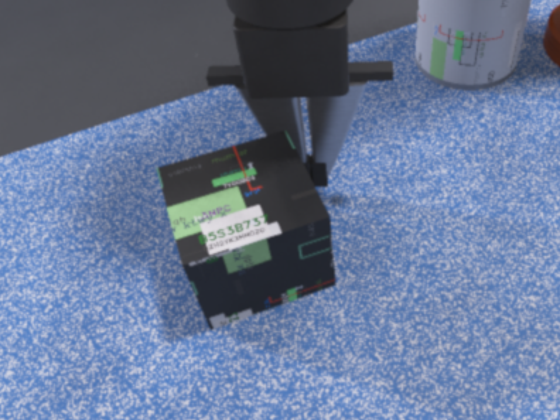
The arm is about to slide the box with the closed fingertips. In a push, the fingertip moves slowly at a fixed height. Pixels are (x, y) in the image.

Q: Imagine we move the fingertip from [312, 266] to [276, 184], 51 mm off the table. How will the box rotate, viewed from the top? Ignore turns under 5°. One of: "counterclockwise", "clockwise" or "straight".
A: counterclockwise
